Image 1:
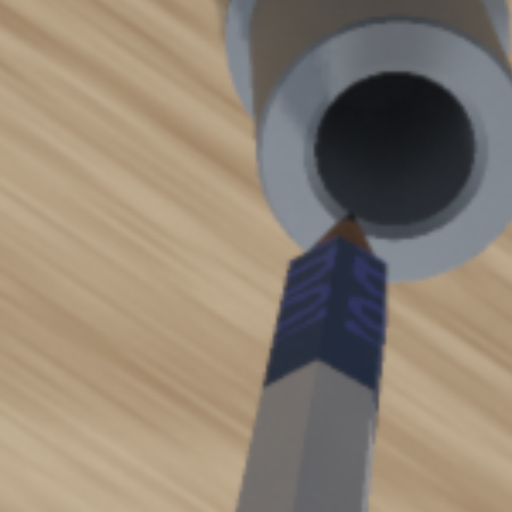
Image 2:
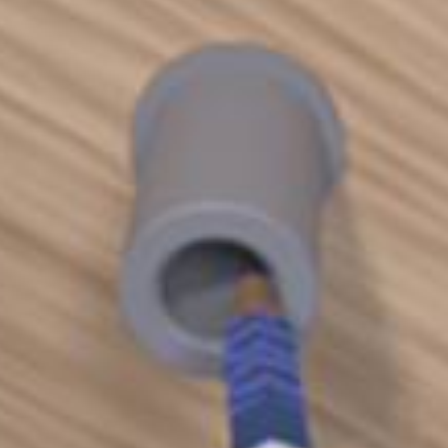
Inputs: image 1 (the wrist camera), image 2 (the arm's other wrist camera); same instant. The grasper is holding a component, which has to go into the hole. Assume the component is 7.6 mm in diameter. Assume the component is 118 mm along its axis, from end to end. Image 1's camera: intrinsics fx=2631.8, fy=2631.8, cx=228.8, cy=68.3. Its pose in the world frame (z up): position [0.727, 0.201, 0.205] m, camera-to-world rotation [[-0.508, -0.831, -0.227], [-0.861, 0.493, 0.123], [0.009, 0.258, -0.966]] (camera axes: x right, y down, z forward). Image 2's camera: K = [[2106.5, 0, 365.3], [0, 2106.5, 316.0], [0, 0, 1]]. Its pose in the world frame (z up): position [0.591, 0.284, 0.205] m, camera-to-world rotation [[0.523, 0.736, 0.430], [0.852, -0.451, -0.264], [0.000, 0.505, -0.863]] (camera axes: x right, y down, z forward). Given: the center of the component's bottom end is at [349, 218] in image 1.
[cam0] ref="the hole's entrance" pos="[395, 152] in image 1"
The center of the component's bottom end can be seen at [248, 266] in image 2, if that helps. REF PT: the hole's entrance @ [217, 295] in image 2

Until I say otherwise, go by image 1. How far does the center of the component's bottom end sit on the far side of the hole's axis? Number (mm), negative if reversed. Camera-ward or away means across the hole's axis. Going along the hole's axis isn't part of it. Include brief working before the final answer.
Image 1: leading end at [349, 218], hole at [395, 152]
Image 2: leading end at [248, 266], hole at [217, 295]
Let g be the gap along the axis, d the offset away from image 1's camera, and s the offset to the right in image 1
s ≈ -4.2 mm
In image 1 it looks 3.8 mm out along the axis: 0.3 g + 0.95 d + 0.04 s = 3.8
In image 2 it looks -3.1 mm out along the axis: 0.5 g - 0.81 d + 0.31 s = -3.1
Solving: g = 2.1 mm, d = 3.5 mm
Answer: 3.5

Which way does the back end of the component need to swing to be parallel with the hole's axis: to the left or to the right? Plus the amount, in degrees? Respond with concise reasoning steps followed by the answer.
Leading end at [349, 218]
30 mm back along its center line: [325, 374]
If it were straight, that would be at [375, 371]
The difference has a component of 50.3 px to the left
At about 16.29 px/mm, that's 50.3 / 16.29 = 3.1 mm
Its back end leans asin(3.1 / 30) = 6° that way, so its leading end points to the right
Answer: 6° right
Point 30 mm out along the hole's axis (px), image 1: [430, 292]
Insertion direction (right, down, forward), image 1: [-0.01, -0.26, 0.97]
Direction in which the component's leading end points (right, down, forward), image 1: [0.09, -0.27, 0.96]
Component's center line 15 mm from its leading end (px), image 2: [257, 344]
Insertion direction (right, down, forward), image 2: [0.00, -0.51, 0.86]
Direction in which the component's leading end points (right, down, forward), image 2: [-0.10, -0.49, 0.86]
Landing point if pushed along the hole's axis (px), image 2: [249, 256]
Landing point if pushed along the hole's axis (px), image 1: [348, 209]

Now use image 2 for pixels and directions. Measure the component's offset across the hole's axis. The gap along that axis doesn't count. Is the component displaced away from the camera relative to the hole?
No

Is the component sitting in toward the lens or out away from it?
in
